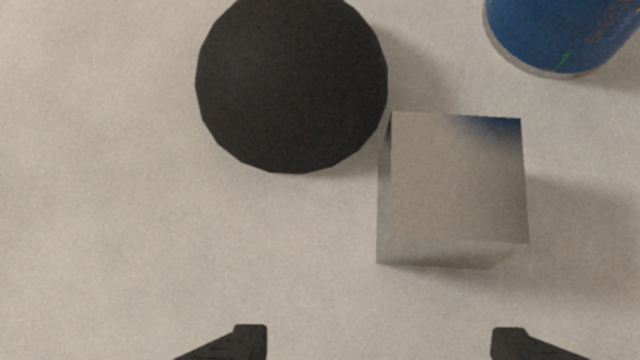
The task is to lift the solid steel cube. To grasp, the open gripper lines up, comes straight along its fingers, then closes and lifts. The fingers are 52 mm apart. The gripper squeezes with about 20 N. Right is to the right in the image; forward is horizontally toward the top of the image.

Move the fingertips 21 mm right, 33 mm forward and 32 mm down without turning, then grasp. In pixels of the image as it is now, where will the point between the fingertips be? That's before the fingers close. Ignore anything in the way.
(433, 235)

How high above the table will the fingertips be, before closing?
14 mm

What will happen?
It's held firmly, and lifts cleanly.

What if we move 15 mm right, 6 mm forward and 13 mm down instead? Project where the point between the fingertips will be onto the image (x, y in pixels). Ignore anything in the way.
(431, 320)
